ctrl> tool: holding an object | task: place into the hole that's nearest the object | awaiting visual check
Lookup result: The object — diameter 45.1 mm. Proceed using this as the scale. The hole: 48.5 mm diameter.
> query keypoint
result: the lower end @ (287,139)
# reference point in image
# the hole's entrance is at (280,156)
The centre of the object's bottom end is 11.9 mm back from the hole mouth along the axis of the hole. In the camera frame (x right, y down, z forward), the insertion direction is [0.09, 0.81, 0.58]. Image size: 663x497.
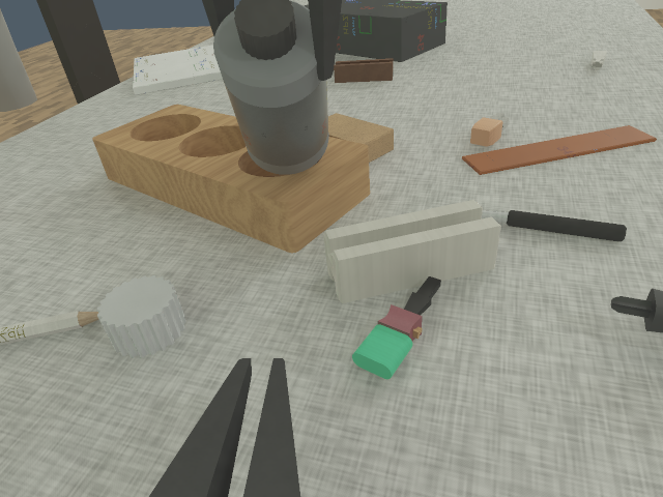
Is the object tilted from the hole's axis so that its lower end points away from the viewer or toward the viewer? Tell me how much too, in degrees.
35 degrees away

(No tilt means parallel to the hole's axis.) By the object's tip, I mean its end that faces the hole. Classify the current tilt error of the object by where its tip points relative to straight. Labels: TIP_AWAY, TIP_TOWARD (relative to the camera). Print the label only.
TIP_AWAY

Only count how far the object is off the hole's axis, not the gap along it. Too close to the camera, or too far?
Too close.

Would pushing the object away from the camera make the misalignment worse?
No

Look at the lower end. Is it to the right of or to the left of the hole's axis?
right

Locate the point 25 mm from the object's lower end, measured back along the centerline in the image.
(282,112)

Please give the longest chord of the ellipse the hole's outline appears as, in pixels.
85

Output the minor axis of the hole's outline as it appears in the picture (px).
36

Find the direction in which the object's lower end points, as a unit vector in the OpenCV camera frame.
[0.03, 0.34, 0.94]

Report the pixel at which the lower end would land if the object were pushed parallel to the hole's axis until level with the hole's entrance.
(290,159)
